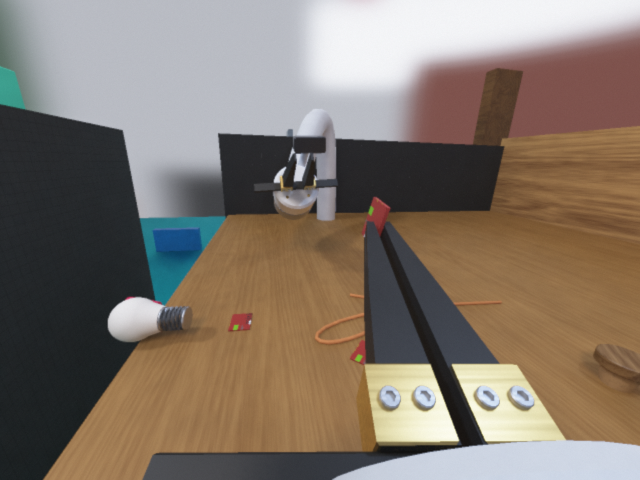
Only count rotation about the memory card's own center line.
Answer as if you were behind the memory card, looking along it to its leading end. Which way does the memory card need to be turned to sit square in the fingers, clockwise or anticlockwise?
anticlockwise
